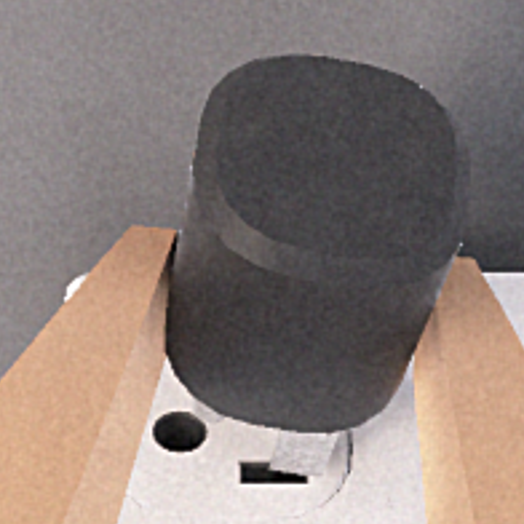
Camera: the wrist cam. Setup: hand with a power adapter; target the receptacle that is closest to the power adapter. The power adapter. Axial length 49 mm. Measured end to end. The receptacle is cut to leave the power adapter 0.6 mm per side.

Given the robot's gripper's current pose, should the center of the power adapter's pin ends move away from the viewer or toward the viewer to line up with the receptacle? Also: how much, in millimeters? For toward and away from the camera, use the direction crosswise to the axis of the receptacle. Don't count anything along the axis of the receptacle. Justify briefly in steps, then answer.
Tip at (258, 416), receptacle at (228, 431)
Gap along the axis ≈ 2.3 mm
Pushed straight in, it lands at (257, 428)
Its miss has a component of 5.1 px away from the viewer
Scale that way ≈ 6.24 px/mm
Offset = 5.1 / 6.24 = 0.8 mm
=> Toward, 0.8 mm
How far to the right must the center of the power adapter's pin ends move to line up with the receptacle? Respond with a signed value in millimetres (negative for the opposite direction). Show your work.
Tip at (258, 416), receptacle at (228, 431)
Gap along the axis ≈ 2.3 mm
Pushed straight in, it lands at (257, 428)
Its miss has a component of 28.2 px to the right
Scale that way ≈ 8.29 px/mm
Offset = 28.2 / 8.29 = 3.4 mm
=> -3.4
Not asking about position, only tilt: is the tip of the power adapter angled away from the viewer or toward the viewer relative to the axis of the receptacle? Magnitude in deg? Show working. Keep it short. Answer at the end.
If it were straight, the power adapter would be seen about 42° from end-on
It's seen about 32° from end-on
Its rear end leans 42 - 32 = 10° toward the viewer, so its tip points away from the viewer
=> Away, 10 deg
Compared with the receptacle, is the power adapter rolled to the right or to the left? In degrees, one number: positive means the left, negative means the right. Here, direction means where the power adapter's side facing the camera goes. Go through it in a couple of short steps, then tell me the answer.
Across its tip, its midline runs from (190, 404) to (325, 427)
Matched to the receptacle, that would run from (190, 412) to (325, 420)
So it's rolled about 7° to the left
=> 7
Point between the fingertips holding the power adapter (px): (296, 298)
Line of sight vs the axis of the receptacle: 41 deg
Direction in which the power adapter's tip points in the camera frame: [-0.15, 0.53, 0.83]
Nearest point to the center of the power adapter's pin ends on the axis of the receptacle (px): (229, 419)
